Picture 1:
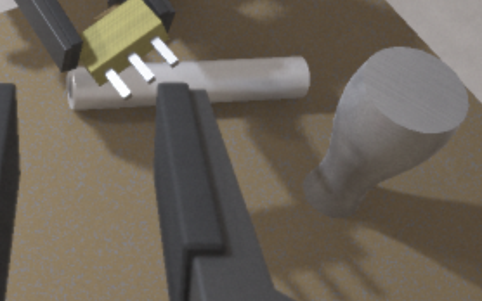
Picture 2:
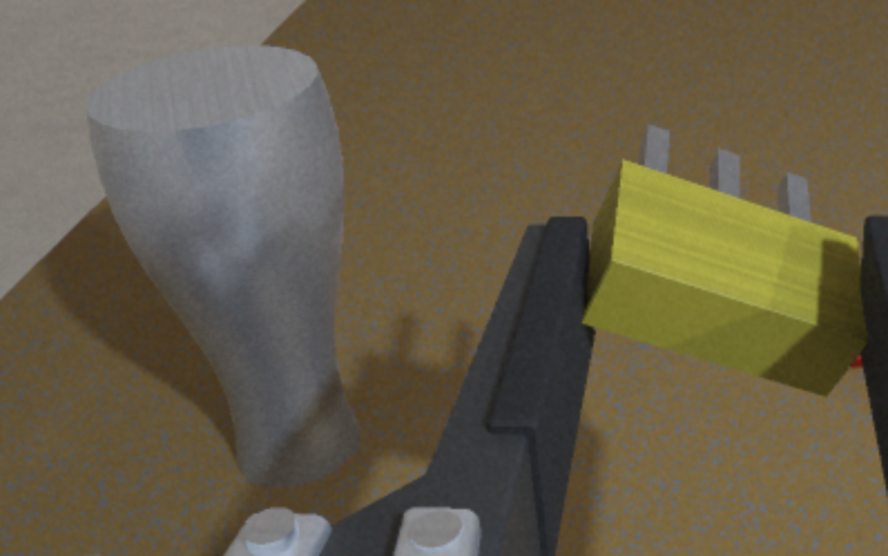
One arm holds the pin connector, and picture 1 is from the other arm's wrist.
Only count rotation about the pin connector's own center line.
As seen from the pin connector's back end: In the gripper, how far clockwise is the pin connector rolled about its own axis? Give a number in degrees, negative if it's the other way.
24
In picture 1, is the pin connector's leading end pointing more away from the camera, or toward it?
Toward
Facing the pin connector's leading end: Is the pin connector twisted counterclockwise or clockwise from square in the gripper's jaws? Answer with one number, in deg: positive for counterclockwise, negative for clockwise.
24
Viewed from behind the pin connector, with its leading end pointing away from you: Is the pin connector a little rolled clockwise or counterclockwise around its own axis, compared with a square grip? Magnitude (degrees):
24 deg clockwise
